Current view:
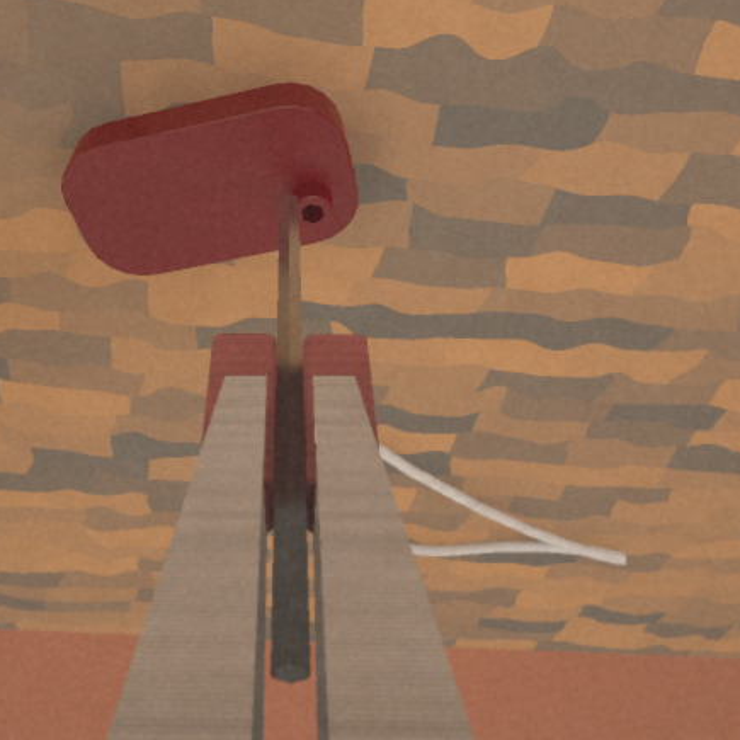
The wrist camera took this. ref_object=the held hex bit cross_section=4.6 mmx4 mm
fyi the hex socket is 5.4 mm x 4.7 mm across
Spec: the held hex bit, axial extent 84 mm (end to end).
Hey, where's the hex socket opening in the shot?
[312, 213]
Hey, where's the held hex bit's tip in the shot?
[289, 201]
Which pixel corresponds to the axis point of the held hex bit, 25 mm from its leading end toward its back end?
[289, 280]
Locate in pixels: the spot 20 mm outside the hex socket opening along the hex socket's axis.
[318, 280]
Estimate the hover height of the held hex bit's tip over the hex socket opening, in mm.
0.3
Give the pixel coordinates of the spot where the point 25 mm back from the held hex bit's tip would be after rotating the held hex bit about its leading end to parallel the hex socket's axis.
[292, 287]
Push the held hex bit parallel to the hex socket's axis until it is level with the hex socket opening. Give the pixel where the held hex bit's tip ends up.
[289, 200]
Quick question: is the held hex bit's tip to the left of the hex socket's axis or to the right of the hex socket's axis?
Left
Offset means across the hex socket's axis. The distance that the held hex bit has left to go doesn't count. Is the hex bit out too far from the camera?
No
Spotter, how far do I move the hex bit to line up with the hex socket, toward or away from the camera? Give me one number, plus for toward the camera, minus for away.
-3.9 mm
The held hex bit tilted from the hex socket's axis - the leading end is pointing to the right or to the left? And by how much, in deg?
1 degree right
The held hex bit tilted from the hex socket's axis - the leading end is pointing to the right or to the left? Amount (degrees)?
1 degree right
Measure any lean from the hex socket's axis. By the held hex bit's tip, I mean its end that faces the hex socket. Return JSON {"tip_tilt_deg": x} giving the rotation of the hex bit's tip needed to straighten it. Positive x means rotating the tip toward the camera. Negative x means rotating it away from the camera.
{"tip_tilt_deg": 4}
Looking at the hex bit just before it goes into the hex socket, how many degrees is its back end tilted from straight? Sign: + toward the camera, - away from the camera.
+4°
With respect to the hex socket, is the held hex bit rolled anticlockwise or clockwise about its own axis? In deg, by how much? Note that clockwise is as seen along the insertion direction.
14 degrees clockwise
